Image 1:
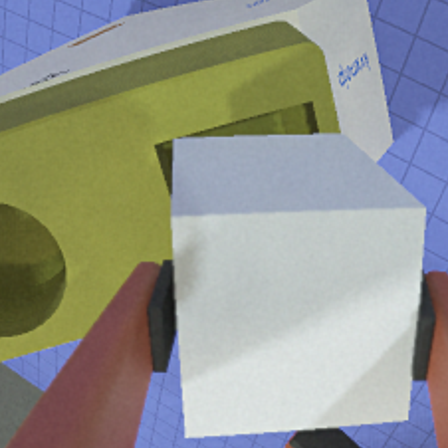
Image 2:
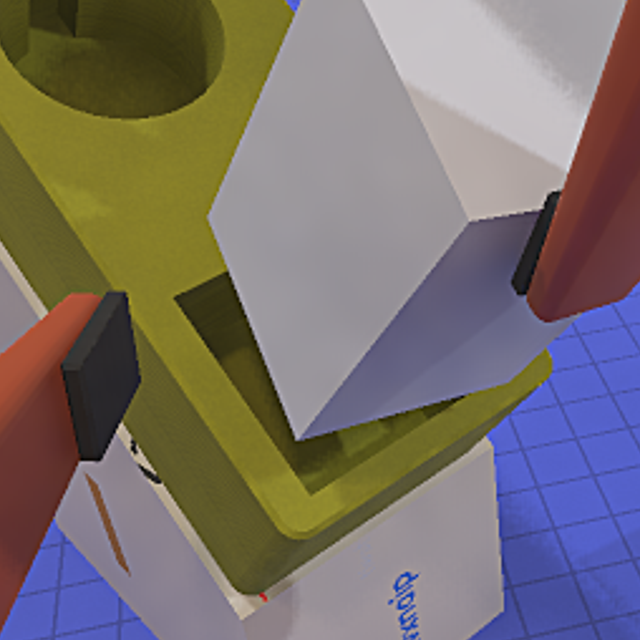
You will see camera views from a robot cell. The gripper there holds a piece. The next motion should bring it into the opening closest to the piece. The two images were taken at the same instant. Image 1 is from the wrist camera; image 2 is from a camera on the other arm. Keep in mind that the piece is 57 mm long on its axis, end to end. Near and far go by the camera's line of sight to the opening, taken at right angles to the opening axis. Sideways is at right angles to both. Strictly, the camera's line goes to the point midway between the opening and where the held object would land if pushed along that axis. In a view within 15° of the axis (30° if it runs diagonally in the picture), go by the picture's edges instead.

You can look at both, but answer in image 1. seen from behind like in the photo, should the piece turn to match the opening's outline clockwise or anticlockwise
anticlockwise
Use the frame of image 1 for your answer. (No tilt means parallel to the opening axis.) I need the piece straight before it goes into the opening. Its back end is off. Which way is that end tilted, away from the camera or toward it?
Toward the camera.
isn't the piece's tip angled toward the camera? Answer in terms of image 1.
no
